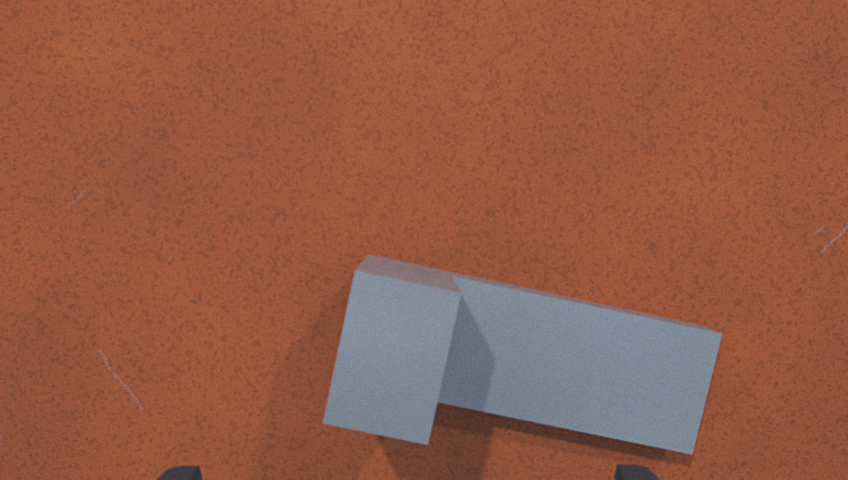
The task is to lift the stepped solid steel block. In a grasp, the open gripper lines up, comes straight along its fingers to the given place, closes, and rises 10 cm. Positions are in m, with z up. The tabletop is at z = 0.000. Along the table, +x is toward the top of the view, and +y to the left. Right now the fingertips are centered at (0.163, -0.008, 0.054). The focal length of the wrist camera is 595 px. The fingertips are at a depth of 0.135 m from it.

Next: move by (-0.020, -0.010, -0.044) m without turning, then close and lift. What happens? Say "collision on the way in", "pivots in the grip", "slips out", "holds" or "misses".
misses

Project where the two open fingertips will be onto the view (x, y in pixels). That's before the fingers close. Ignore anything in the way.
(285, 471) and (596, 470)

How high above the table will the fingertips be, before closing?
0.011 m
